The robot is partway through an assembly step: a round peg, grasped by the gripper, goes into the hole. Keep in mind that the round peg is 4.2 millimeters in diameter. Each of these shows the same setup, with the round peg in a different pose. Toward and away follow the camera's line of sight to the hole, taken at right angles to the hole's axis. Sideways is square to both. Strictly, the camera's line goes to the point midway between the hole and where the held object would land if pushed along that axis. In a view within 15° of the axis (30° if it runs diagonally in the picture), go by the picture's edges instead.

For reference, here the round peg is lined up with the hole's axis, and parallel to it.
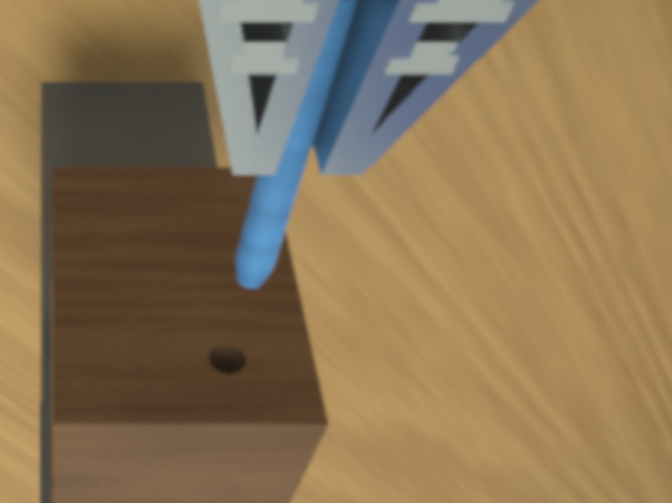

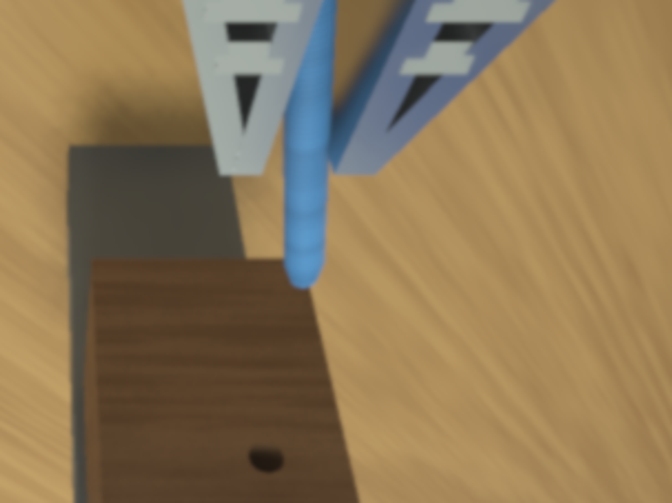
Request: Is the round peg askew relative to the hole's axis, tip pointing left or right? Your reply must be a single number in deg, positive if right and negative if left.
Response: +12.5
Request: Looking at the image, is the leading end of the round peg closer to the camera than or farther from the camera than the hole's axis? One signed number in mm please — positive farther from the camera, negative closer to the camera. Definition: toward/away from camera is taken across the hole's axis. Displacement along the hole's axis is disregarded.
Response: +6.4
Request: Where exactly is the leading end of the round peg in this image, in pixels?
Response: [303, 277]
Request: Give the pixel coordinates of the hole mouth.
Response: [266, 457]

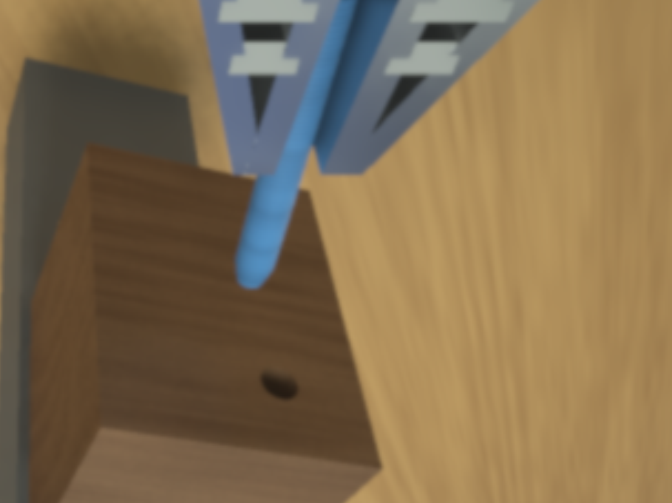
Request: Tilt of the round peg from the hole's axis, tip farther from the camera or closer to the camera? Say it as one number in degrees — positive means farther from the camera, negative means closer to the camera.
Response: +8.6
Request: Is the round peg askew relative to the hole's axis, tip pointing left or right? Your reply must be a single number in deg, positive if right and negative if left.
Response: +11.6
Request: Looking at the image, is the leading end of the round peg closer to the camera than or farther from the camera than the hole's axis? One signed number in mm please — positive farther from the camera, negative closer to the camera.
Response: +3.2
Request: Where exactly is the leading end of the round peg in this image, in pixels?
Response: [250, 278]
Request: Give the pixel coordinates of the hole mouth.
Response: [279, 383]

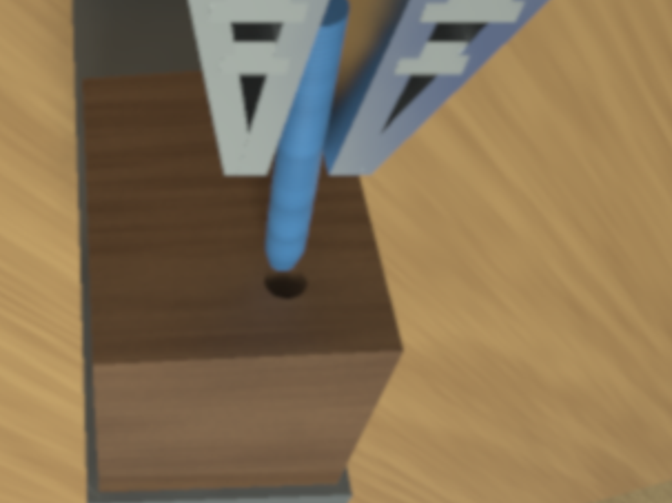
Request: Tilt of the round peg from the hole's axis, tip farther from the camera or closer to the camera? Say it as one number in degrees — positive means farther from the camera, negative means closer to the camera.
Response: +5.5
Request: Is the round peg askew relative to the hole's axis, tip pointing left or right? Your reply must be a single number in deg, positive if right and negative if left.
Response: +3.0
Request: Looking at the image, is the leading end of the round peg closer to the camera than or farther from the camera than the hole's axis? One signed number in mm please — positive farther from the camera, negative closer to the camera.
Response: +2.8
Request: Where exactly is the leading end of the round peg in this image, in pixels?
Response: [282, 260]
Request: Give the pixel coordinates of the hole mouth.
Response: [285, 282]

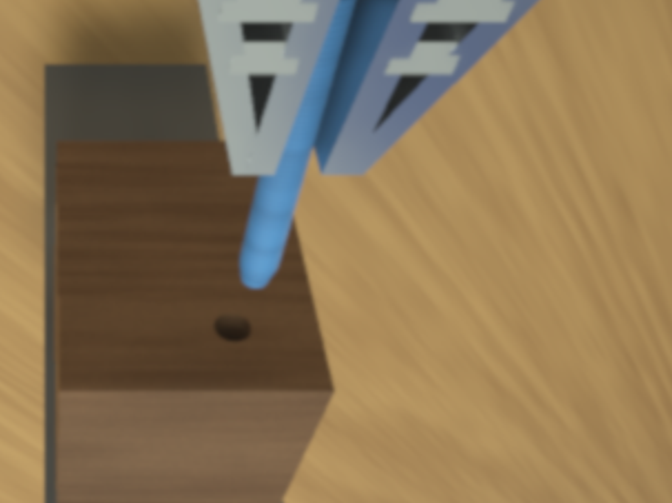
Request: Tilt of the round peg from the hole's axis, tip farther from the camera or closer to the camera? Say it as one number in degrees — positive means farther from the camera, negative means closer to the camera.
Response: +0.4
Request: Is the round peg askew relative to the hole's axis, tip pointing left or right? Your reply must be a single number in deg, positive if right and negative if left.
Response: +1.0
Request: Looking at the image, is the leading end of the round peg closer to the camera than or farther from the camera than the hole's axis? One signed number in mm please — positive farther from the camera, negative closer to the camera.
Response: -3.1
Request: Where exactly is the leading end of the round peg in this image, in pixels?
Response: [254, 278]
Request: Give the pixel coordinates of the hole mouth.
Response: [232, 327]

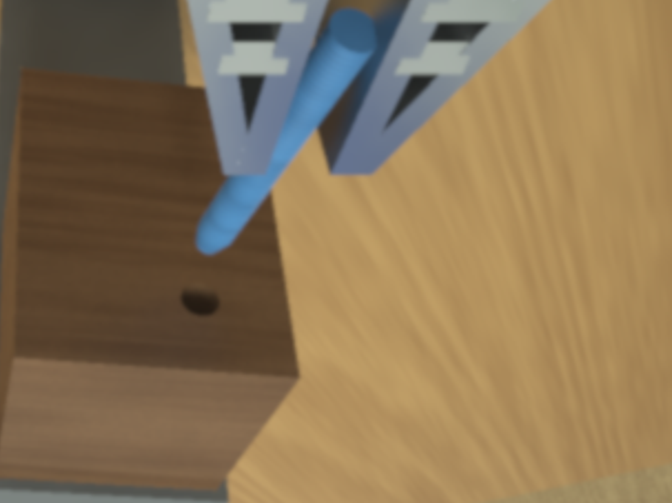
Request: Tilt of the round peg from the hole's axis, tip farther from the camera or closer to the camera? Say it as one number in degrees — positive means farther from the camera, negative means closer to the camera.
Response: +8.4
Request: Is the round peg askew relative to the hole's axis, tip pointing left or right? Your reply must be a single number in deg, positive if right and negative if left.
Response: -6.7
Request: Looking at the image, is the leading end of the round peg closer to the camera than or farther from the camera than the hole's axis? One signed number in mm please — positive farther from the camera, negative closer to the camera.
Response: +3.5
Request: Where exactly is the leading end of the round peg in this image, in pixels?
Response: [208, 242]
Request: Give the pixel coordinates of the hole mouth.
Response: [200, 299]

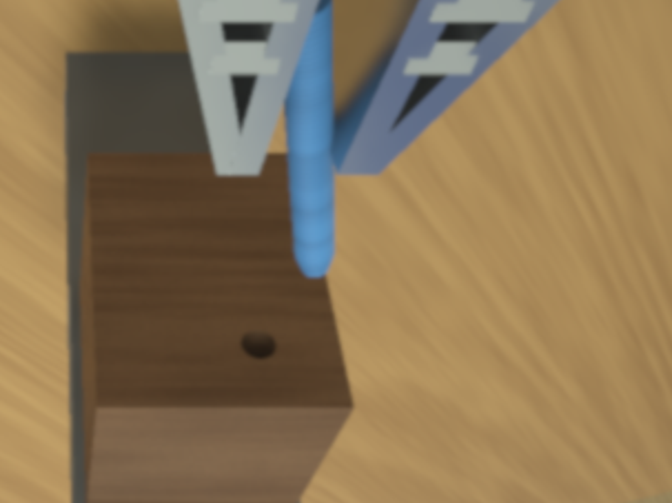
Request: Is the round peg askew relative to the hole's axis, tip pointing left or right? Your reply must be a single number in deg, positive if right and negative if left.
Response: +15.4
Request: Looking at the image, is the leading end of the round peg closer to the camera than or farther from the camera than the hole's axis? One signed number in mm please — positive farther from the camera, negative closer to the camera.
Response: -2.3
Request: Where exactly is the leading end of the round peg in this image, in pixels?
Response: [315, 267]
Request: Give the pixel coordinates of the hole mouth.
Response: [258, 344]

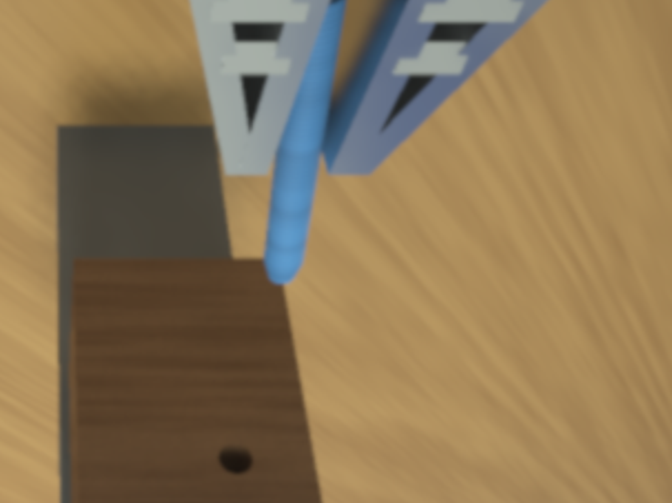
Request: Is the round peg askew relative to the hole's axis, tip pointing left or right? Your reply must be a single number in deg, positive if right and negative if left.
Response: +8.0
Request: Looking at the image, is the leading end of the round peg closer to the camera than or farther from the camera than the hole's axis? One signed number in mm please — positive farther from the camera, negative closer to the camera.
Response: +6.6
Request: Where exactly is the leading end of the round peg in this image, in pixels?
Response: [281, 274]
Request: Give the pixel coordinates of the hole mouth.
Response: [235, 458]
